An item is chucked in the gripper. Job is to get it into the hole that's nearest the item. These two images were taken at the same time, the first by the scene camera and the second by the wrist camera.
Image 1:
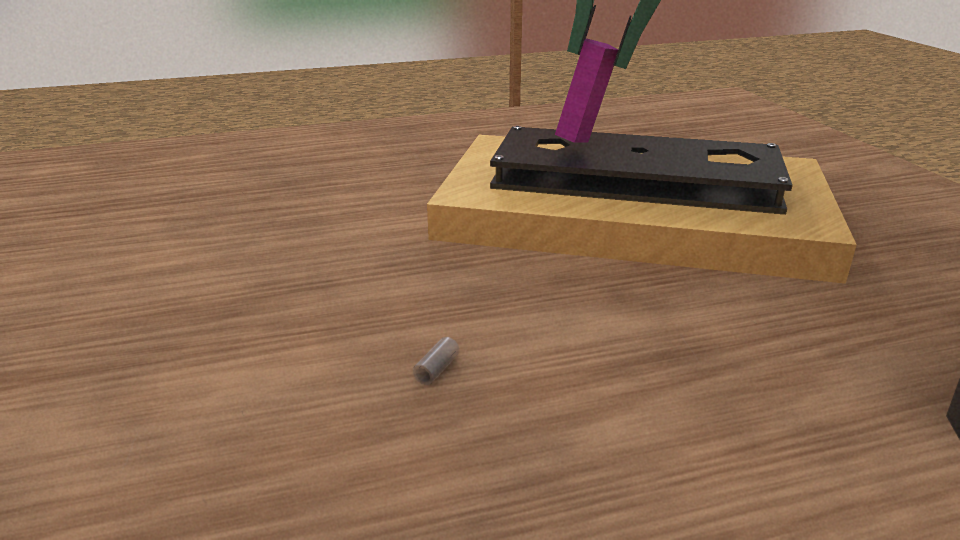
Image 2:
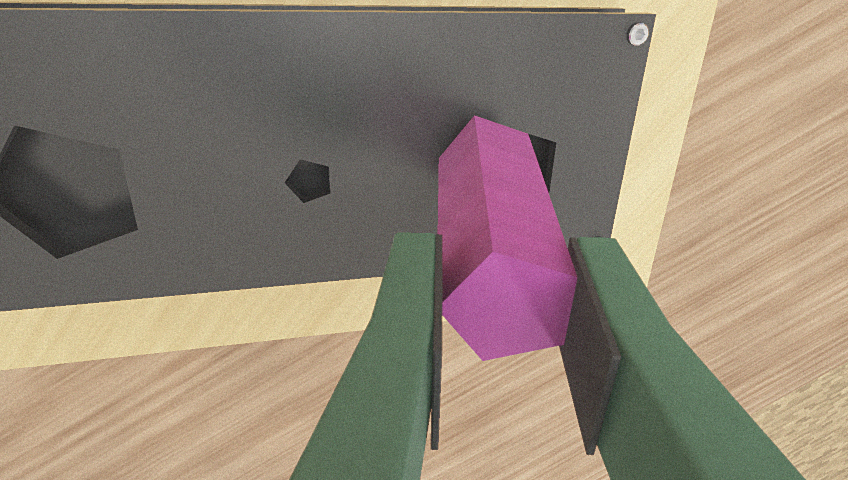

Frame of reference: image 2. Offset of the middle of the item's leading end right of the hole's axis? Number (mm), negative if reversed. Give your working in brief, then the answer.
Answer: Tip at (486, 159), hole at (518, 169)
Gap along the axis ≈ 9.2 mm
Pushed straight in, it lands at (477, 149)
Its miss has a component of 43.4 px left
Scale that way ≈ 3.02 px/mm
Offset = 43.4 / 3.02 = 14.4 mm
Answer: -14.4
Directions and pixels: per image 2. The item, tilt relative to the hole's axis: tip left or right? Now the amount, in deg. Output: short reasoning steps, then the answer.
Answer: Tip at (486, 159)
50 mm back along its center line: (501, 253)
If it were straight, that would be at (558, 234)
The difference has a component of 53.0 px left
At about 4.33 px/mm, that's 53.0 / 4.33 = 12.2 mm
Its tail end leans asin(12.2 / 50) = 14° that way, so its tip points right
Answer: Right, 14°
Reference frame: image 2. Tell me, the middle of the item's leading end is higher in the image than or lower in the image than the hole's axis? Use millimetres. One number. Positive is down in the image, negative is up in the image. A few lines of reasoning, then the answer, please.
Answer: Tip at (486, 159), hole at (518, 169)
Gap along the axis ≈ 9.2 mm
Pushed straight in, it lands at (477, 149)
Its miss has a component of 23.6 px up in the image
Scale that way ≈ 3.03 px/mm
Offset = 23.6 / 3.03 = 7.8 mm
Answer: -7.8
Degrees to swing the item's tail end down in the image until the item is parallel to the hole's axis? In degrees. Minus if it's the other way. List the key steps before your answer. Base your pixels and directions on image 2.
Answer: Tip at (486, 159)
50 mm back along its center line: (501, 253)
If it were straight, that would be at (558, 234)
The difference has a component of 16.9 px down in the image
At about 4.06 px/mm, that's 16.9 / 4.06 = 4.2 mm
Its tail end leans asin(4.2 / 50) = 5° that way, so its tip points up in the image
Answer: -5
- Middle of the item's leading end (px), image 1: (570, 136)
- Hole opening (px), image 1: (552, 143)
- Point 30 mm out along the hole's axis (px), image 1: (553, 105)
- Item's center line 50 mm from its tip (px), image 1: (591, 71)
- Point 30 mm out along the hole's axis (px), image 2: (558, 207)
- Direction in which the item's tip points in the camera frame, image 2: [0.03, -0.54, 0.84]
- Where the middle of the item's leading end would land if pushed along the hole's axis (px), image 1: (569, 148)
